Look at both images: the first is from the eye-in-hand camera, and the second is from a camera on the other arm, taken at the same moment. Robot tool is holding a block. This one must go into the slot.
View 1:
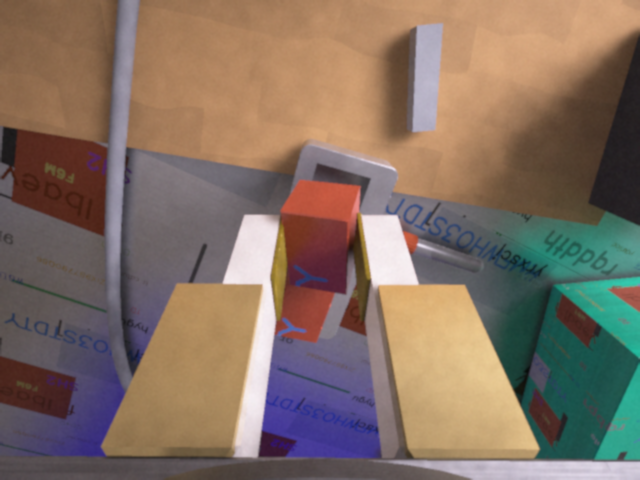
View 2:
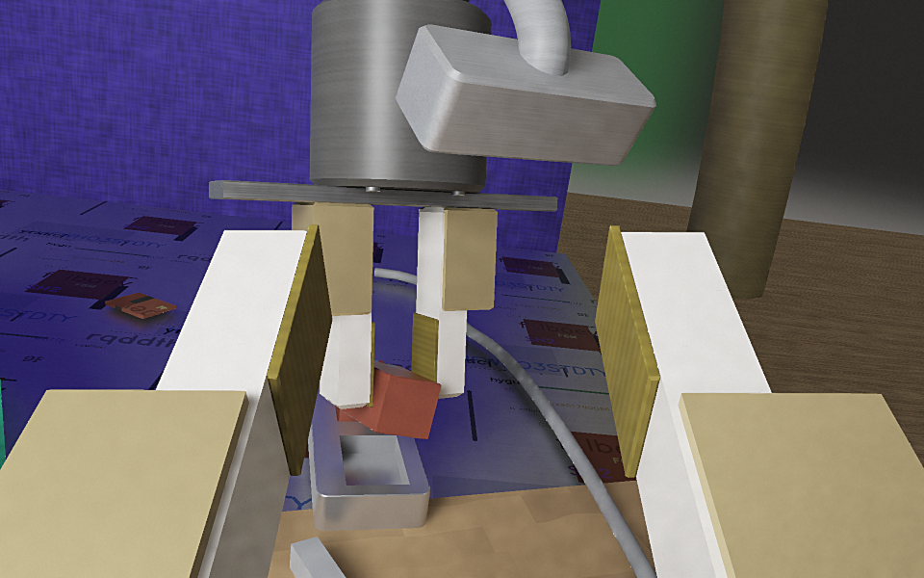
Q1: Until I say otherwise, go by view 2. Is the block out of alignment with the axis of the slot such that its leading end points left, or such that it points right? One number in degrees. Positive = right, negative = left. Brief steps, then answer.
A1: Leading end at [381, 424]
20 mm back along its center line: [394, 373]
If it were straight, that would be at [386, 377]
The difference has a component of 7.6 px right
At about 2.62 px/mm, that's 7.6 / 2.62 = 2.9 mm
Its rear end leans asin(2.9 / 20) = 8° that way, so its leading end points left
Answer: -8
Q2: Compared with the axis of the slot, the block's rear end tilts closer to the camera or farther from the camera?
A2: Farther
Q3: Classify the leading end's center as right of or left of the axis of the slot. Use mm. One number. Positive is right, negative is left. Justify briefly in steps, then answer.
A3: Leading end at [381, 424], slot at [372, 458]
Gap along the axis ≈ 15.8 mm
Pushed straight in, it lands at [377, 459]
Its miss has a component of 5.0 px right
Scale that way ≈ 2.55 px/mm
Offset = 5.0 / 2.55 = 2.0 mm
Answer: 2.0
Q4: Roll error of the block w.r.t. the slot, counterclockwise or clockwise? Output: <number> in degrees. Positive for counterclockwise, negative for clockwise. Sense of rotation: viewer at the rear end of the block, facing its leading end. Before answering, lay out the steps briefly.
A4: Across its leading end, its midline runs from [357, 420] to [405, 427]
Matched to the slot, that would run from [354, 418] to [408, 429]
So it's rolled about 16° counterclockwise
Answer: 16
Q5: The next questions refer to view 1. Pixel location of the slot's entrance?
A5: [331, 209]
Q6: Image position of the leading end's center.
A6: [330, 220]
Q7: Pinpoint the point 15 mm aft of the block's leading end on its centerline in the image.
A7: [320, 244]
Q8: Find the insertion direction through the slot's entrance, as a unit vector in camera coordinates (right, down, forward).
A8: [-0.02, -0.44, 0.90]
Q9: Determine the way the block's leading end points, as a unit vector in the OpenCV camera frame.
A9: [0.25, -0.62, 0.74]
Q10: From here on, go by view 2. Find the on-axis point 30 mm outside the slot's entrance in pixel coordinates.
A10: [380, 390]
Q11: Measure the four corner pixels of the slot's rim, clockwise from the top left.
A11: [339, 435], [396, 435], [409, 484], [346, 485]
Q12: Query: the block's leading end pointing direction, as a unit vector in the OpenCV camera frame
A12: [-0.25, 0.97, -0.03]
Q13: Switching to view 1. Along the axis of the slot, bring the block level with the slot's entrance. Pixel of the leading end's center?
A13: [328, 206]
